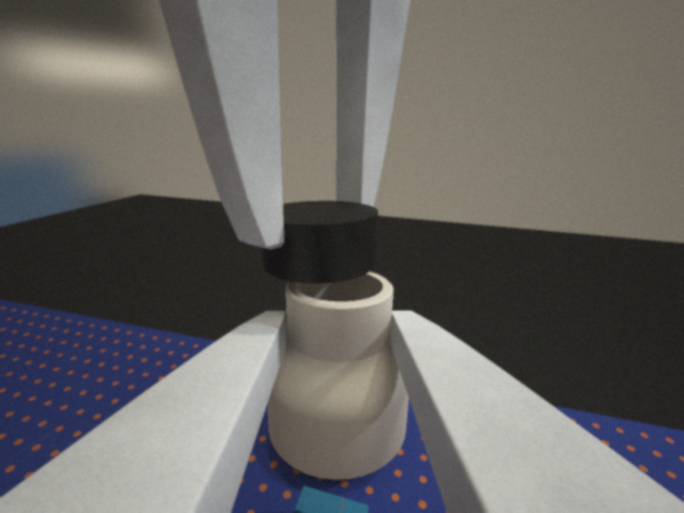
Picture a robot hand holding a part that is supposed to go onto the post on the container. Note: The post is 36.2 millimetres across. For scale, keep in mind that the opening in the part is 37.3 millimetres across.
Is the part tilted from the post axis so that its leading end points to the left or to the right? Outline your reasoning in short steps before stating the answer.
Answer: Leading end at (320, 261)
10 mm back along its center line: (319, 234)
If it were straight, that would be at (320, 234)
The difference has a component of 0.8 px to the left
At about 2.87 px/mm, that's 0.8 / 2.87 = 0.3 mm
Its rear end leans asin(0.3 / 10) = 2° that way, so its leading end points to the right
So: right

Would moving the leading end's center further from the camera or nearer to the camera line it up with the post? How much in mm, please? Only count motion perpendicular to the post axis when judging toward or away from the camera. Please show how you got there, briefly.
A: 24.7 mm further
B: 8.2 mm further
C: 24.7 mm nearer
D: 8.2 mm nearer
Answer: Leading end at (320, 261), post at (339, 284)
Gap along the axis ≈ 5.4 mm
Pushed straight on, it lands at (320, 275)
Its miss has a component of 8.1 px further from the camera
Scale that way ≈ 0.99 px/mm
Offset = 8.1 / 0.99 = 8.2 mm
So: D

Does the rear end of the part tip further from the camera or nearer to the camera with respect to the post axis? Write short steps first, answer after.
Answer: If it were straight, the part would be seen about 73° from end-on
It's seen about 70° from end-on
Its rear end leans 73 - 70 = 3° nearer to the camera, so its leading end points further from the camera
So: nearer
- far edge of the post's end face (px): (338, 267)
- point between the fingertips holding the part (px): (314, 232)
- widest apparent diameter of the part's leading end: 113 px
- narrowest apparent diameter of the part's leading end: 39 px
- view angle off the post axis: 69°
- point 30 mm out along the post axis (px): (341, 194)
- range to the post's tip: 11.6 cm
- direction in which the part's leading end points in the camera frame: [0.01, 0.94, 0.34]
